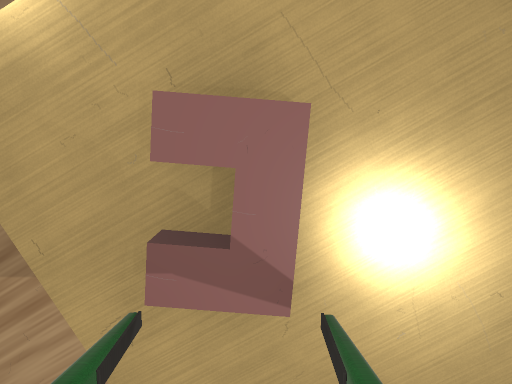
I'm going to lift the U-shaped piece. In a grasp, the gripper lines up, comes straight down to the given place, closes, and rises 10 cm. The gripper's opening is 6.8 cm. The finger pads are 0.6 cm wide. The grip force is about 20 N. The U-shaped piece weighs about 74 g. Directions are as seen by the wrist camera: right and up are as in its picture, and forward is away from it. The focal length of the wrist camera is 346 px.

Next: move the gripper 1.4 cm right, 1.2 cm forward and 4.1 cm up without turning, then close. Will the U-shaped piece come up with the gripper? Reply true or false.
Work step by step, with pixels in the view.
Open fingertips: (185, 208) and (349, 209)
Their height above the table: 1.1 cm
Way in: clear.
The fingers overlap it by 1.0 cm from their tips.
Width at the pads: 2.5 cm
Once gripped, the pads press on it head-on.
Weight: about 74 g
Center of mass: (235, 204), 1.3 cm horizontally from the middle of where it's gripped
The pads can hold that.
Answer: true

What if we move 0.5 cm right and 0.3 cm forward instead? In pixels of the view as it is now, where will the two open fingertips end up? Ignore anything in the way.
(156, 316) and (331, 317)

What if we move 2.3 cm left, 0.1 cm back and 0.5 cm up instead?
(79, 307) and (260, 309)
